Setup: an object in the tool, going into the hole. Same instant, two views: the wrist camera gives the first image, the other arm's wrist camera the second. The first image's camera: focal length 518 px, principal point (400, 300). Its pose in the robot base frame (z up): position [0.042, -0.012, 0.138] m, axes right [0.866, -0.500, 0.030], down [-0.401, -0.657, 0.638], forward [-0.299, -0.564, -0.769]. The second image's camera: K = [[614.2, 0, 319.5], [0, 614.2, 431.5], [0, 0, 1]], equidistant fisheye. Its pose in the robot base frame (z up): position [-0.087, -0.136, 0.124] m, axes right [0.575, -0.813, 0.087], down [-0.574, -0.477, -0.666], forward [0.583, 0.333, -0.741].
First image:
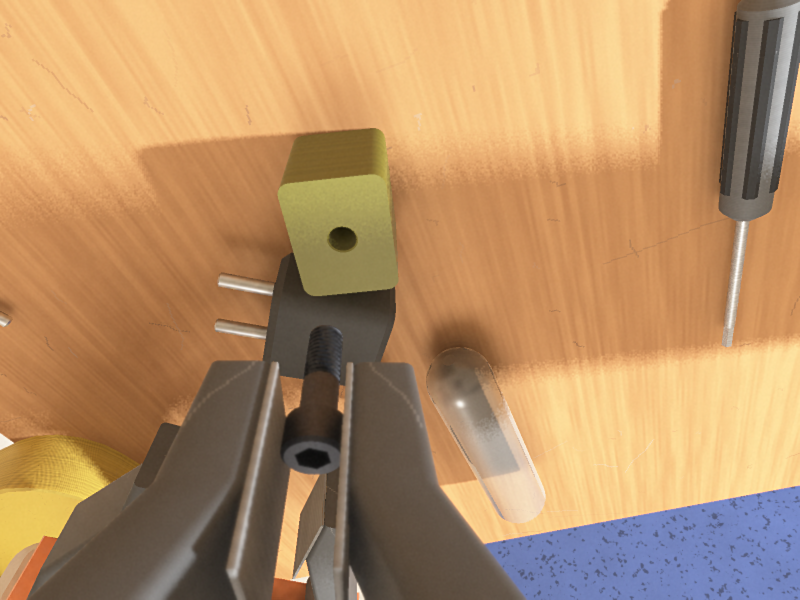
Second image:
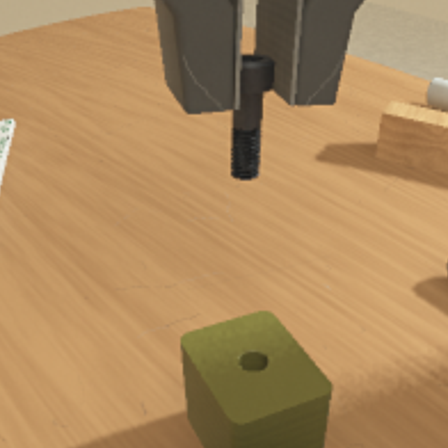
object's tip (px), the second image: (245, 174)
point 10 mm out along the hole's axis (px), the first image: (340, 262)
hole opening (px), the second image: (253, 360)
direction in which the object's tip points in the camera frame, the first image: [-0.03, -0.64, 0.77]
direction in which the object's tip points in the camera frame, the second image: [-0.09, 0.66, 0.74]

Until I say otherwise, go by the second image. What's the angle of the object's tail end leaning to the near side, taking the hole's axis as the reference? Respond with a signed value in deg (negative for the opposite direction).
+0.2

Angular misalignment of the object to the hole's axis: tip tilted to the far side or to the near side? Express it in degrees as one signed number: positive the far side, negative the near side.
+0.2

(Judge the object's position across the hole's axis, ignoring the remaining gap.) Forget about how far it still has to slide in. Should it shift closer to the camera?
Yes
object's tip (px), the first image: (326, 336)
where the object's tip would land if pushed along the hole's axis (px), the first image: (340, 211)
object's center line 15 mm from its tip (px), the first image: (319, 403)
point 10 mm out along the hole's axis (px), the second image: (254, 327)
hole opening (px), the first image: (342, 239)
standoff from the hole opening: 43.5 mm
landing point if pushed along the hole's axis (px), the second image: (242, 339)
